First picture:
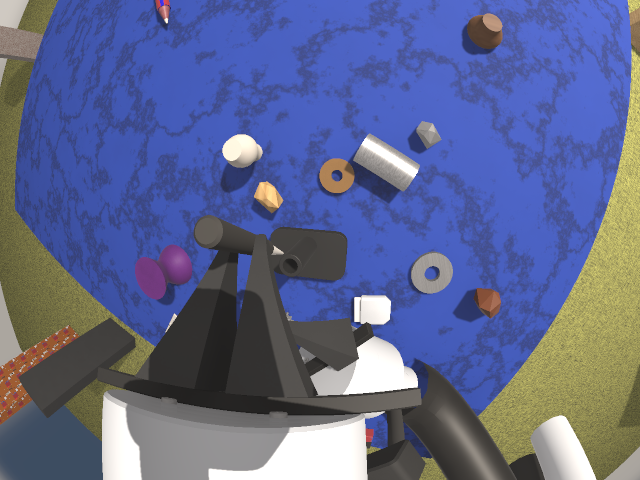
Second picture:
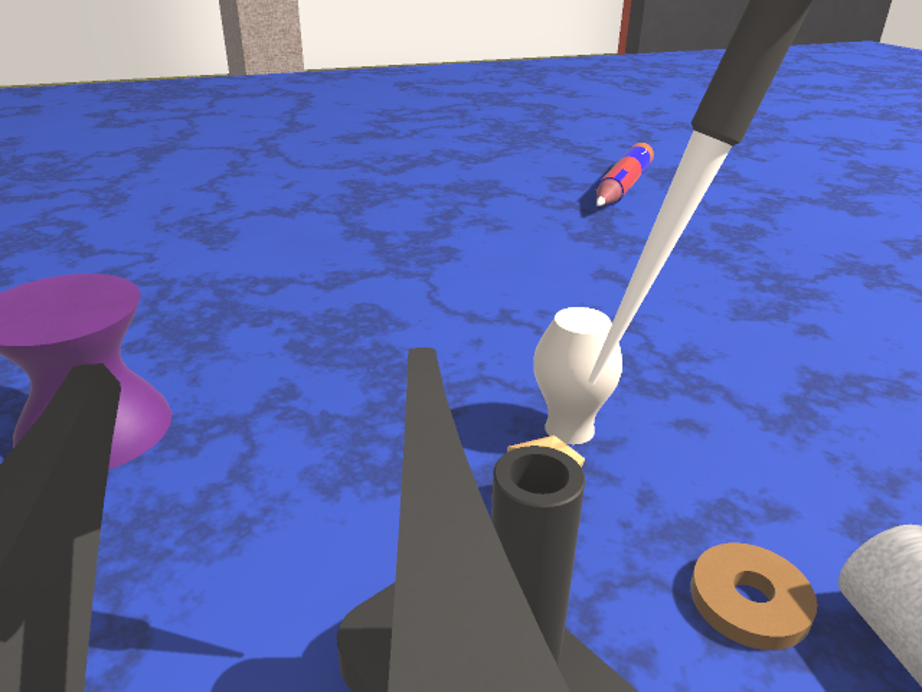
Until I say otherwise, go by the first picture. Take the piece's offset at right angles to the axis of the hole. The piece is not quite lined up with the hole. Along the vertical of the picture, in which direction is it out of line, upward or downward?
Upward

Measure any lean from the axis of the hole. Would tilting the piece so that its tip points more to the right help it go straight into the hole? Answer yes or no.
yes

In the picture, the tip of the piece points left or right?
left

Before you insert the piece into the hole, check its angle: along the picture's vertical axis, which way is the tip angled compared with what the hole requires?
Down

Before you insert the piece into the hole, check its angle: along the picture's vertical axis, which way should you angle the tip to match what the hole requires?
Up
